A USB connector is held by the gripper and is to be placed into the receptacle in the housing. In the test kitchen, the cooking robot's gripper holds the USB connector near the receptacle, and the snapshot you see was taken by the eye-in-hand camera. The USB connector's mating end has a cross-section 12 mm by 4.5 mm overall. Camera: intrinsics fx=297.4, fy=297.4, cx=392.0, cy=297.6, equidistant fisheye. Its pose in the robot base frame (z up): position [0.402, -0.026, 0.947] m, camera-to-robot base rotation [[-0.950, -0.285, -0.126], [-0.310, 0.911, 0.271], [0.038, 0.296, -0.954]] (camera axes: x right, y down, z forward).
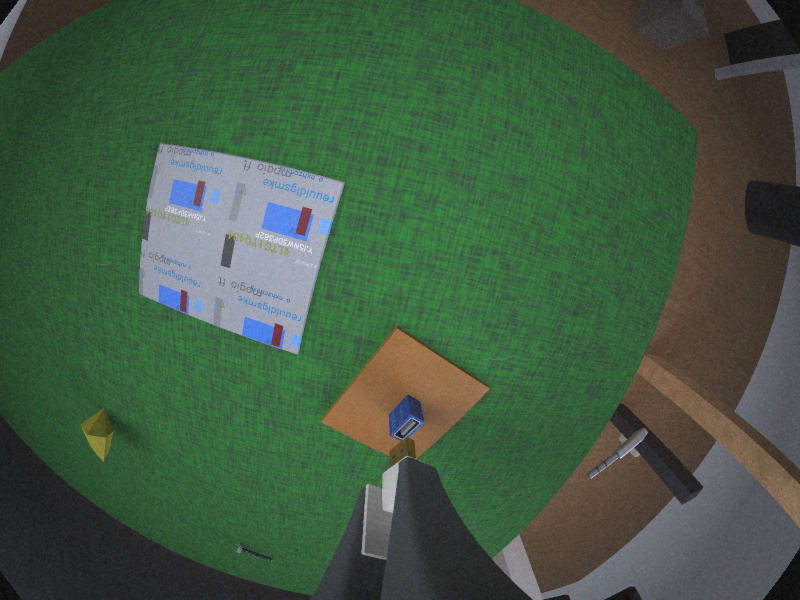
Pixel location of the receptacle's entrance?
(407, 428)
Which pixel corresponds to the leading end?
(401, 445)
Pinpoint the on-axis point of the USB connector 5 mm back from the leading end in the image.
(402, 454)
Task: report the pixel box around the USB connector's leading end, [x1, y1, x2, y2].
[389, 436, 414, 454]
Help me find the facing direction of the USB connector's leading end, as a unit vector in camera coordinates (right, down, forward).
[0.00, -0.38, 0.92]
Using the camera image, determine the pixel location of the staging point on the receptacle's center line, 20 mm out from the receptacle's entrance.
(410, 461)
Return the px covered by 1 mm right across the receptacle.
2.2
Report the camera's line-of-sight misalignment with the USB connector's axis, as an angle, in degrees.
51
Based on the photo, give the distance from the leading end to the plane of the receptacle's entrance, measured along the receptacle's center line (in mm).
10.5
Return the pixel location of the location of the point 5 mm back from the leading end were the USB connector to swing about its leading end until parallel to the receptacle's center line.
(402, 453)
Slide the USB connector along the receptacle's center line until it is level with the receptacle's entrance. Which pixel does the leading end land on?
(400, 429)
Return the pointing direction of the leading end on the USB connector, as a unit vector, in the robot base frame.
[-0.01, -0.10, -1.00]
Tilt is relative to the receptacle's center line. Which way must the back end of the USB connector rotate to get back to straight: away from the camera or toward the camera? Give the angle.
Toward the camera, 5°
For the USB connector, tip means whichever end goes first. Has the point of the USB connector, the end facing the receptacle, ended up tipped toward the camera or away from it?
Toward the camera
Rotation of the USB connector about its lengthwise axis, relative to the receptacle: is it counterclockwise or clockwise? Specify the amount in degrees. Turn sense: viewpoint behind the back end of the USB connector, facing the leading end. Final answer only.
0 deg
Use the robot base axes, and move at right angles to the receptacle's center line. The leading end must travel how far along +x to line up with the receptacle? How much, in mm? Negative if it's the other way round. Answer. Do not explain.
-2.8
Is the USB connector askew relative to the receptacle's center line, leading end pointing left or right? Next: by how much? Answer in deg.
3 deg right
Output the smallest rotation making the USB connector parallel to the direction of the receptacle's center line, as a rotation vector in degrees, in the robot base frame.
[6, 0, 0]
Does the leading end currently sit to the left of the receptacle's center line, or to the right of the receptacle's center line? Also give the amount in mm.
3.0 mm left
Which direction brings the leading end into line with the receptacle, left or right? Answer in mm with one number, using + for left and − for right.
-3.0
